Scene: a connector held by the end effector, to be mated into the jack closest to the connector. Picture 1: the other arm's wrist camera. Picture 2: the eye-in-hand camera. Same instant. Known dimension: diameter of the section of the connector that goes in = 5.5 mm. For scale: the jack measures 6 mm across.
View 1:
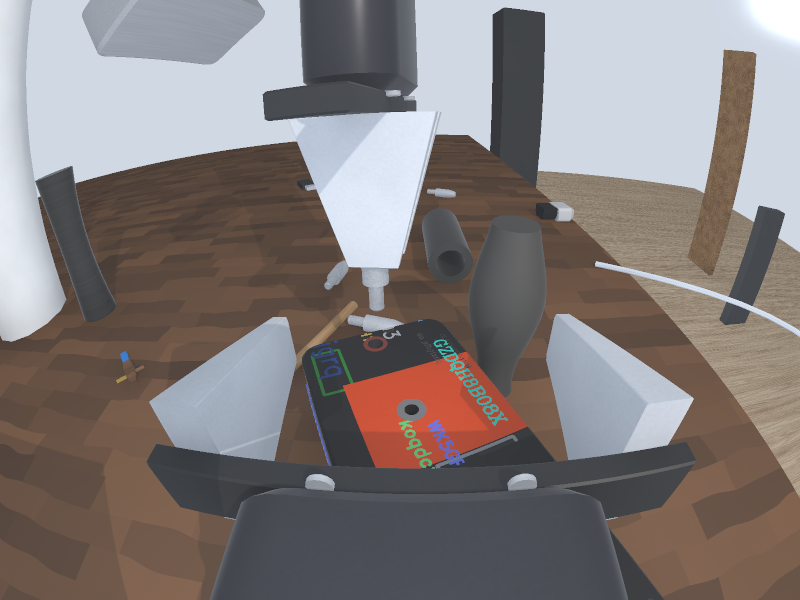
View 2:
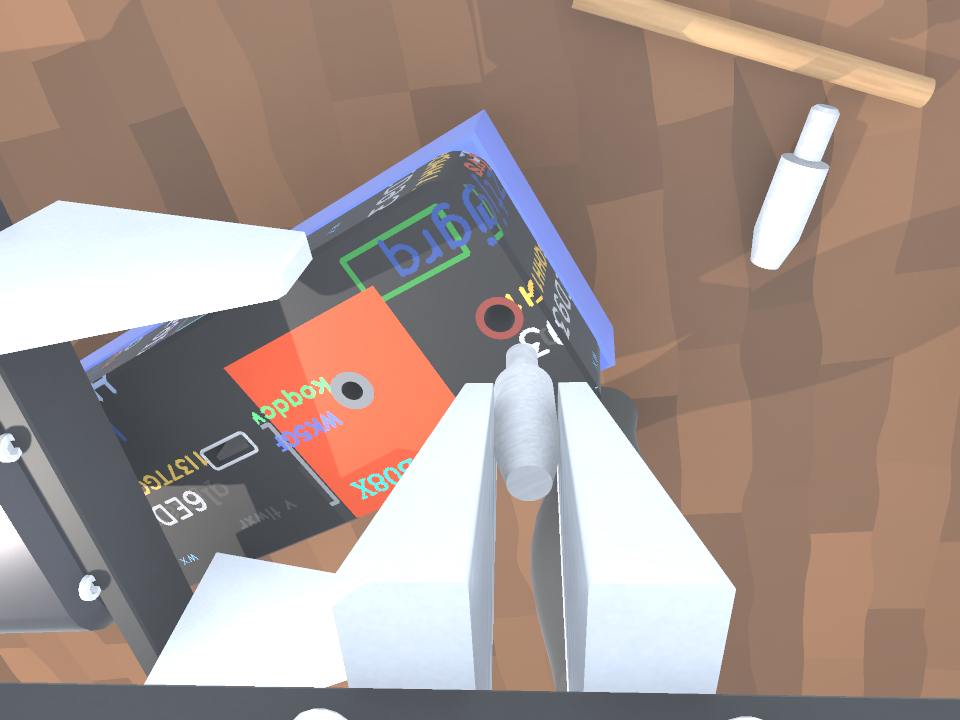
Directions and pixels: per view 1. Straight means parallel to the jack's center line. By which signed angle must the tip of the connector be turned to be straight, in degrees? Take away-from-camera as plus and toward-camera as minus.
+6°
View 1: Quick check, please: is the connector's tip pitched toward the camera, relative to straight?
Yes
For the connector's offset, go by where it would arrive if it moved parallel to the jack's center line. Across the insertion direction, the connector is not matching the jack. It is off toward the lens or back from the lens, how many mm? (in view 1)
Back from the lens, 5 mm.
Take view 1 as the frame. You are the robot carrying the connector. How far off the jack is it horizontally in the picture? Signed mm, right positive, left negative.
+2 mm
